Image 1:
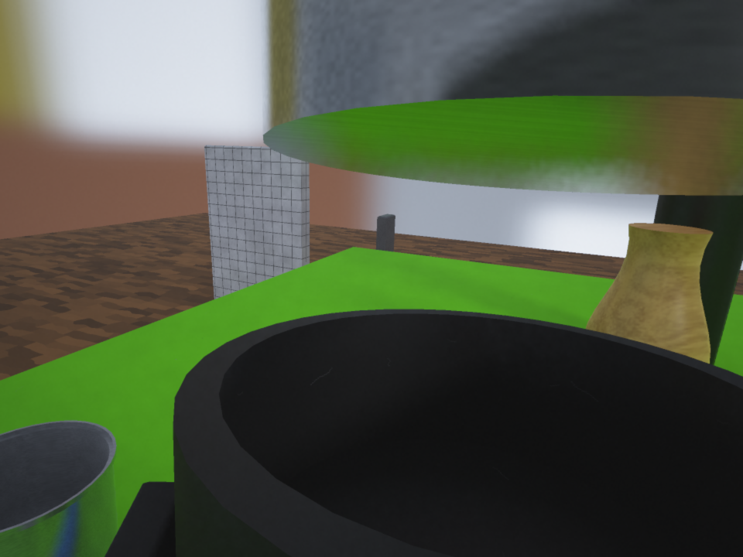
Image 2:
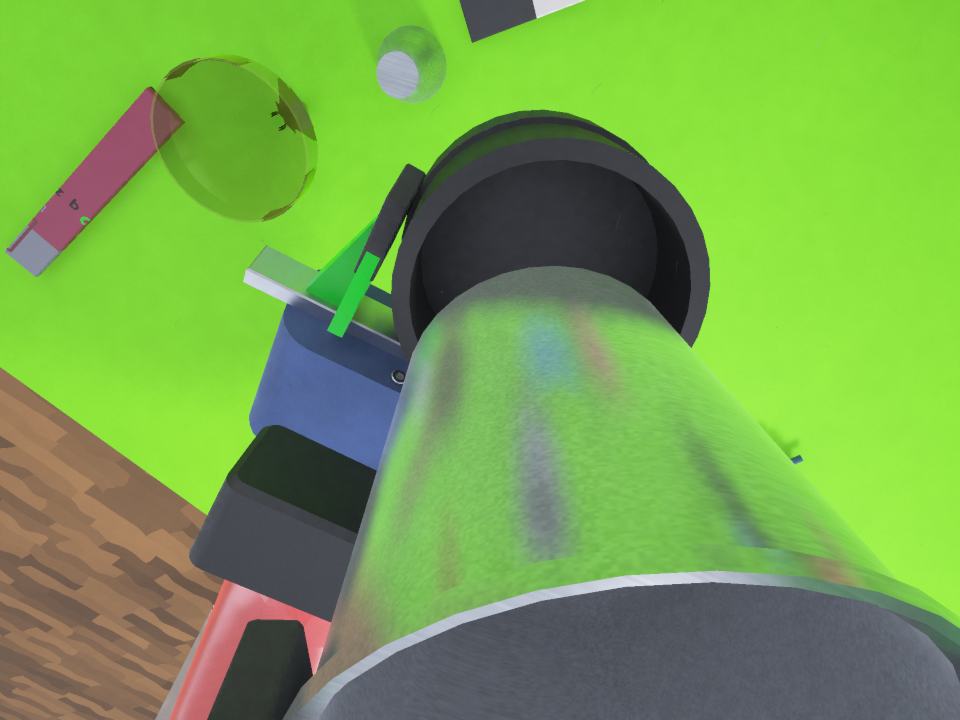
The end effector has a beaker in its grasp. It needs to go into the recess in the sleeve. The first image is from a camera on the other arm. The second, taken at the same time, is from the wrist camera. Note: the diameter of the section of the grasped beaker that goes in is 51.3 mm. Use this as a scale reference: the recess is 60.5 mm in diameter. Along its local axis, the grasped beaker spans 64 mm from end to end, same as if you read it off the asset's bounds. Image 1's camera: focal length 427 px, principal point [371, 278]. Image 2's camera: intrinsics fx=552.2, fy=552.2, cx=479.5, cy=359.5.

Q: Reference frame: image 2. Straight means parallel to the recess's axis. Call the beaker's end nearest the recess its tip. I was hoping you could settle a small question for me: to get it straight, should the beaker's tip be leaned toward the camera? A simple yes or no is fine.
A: No
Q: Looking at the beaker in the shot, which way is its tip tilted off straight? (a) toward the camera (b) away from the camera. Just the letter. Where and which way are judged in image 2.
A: a
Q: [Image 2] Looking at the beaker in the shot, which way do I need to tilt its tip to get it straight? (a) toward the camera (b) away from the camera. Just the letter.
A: b
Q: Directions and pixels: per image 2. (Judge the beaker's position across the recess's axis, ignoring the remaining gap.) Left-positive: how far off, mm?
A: 5 mm
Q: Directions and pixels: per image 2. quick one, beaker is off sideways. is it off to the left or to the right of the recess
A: to the left
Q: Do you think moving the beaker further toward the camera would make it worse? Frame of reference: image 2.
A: No
